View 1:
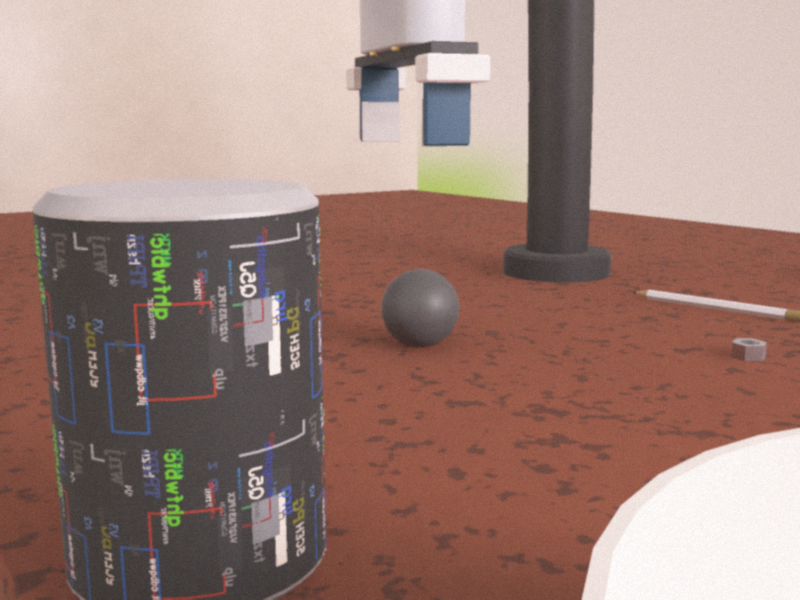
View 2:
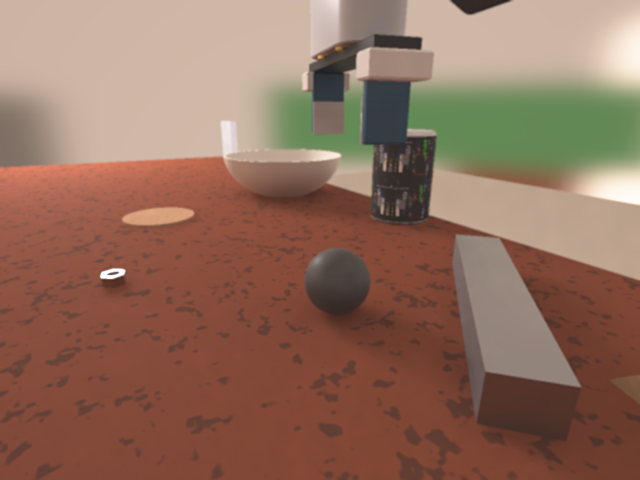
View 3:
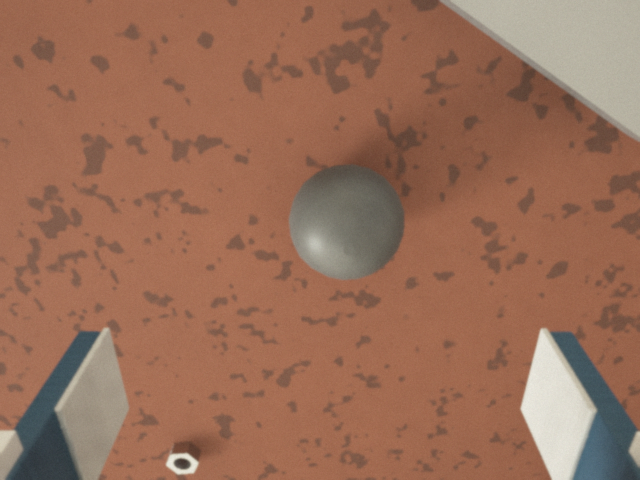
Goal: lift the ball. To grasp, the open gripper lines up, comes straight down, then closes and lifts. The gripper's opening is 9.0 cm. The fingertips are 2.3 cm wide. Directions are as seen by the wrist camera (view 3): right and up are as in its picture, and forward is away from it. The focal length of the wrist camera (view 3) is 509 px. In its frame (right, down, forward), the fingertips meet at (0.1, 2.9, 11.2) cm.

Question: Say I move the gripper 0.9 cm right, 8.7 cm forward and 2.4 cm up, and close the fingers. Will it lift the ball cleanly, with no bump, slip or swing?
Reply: Yes.

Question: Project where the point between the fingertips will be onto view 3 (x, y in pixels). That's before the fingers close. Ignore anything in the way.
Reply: (346, 251)

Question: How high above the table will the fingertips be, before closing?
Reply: 2.7 cm

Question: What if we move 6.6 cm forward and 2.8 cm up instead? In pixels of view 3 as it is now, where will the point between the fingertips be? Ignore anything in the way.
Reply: (321, 242)
